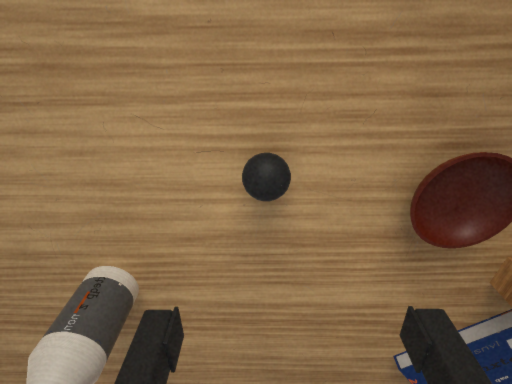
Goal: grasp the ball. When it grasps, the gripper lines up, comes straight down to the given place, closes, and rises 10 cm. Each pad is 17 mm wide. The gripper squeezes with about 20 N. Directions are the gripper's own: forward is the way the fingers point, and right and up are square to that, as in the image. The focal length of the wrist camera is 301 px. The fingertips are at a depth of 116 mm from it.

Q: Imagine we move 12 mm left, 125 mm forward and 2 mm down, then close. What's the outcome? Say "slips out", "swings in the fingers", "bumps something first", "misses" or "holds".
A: holds

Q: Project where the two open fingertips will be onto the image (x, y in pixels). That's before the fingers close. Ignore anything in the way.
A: (204, 182) and (317, 180)

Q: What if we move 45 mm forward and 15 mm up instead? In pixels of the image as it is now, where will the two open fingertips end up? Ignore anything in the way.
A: (198, 222) and (371, 220)

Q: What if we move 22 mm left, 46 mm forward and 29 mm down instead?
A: (168, 286) and (318, 285)

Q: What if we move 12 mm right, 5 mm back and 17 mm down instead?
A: (214, 358) and (430, 359)

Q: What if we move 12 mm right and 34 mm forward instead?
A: (222, 261) and (399, 260)

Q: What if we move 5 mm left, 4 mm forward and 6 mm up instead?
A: (170, 301) and (390, 300)

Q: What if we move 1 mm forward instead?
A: (182, 318) and (401, 317)
